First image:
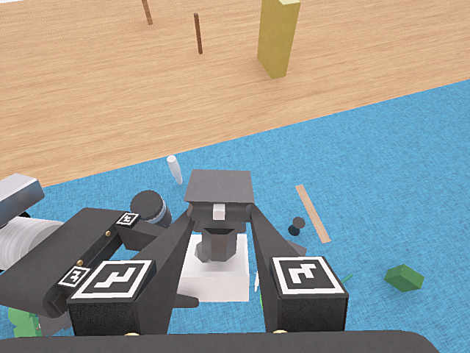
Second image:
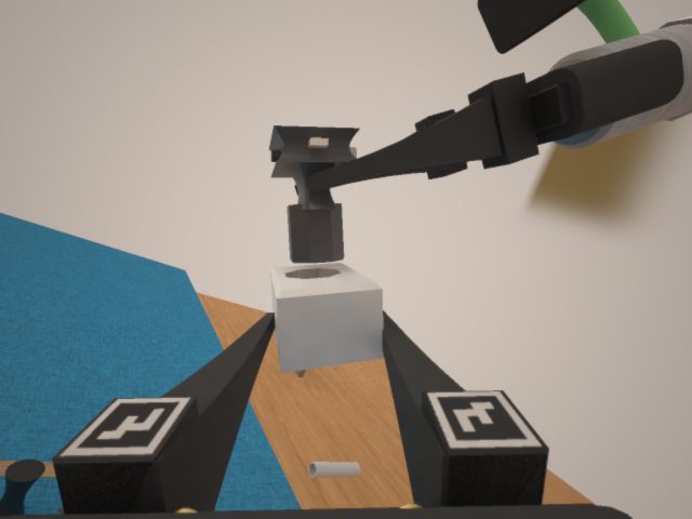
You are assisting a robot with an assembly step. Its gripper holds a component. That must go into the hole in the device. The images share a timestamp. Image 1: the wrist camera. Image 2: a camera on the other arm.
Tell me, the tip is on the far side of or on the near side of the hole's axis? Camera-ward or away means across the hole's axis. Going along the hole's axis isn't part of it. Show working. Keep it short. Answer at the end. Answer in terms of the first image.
The first image: tip at [219, 248], hole at [211, 249]
The second image: tip at [316, 260], hole at [312, 273]
Let g be the gap along the axis, d the offset away from the first image's camera, and s the offset to the right in the first image
s ≈ 6.1 mm
In the first image it looks -0.1 mm out along the axis: 0.68 g + 0.74 d - 0.02 s = -0.1
In the second image it looks 5.8 mm out along the axis: 0.98 g - 0.05 d + 0.17 s = 5.8
Solving: g = 4.6 mm, d = -4.2 mm
So: near side
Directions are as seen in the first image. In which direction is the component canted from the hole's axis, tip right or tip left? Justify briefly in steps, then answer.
Tip at [219, 248]
50 mm back along its center line: [220, 192]
If it were straight, that would be at [215, 192]
The difference has a component of 4.6 px right
At about 1.59 px/mm, that's 4.6 / 1.59 = 2.9 mm
Its back end leans asin(2.9 / 50) = 3° that way, so its tip points left
So: left
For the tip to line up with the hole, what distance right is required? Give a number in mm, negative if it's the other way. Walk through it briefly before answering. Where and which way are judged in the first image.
Tip at [219, 248], hole at [211, 249]
Gap along the axis ≈ 4.6 mm
Pushed straight in, it lands at [219, 252]
Its miss has a component of 8.1 px right
Scale that way ≈ 1.33 px/mm
Offset = 8.1 / 1.33 = 6.1 mm
So: -6.1
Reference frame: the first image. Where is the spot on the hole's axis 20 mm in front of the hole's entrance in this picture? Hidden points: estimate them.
[209, 229]
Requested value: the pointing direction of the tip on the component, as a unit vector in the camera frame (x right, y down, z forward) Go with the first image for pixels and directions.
[-0.04, 0.86, 0.50]
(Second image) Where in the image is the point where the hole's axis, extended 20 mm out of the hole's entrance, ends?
[310, 229]
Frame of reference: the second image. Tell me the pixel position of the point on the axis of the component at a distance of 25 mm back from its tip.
[314, 207]
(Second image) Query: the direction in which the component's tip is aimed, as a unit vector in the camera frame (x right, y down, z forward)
[0.05, 1.00, 0.08]
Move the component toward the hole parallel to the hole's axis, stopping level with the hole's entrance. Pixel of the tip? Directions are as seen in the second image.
[317, 270]
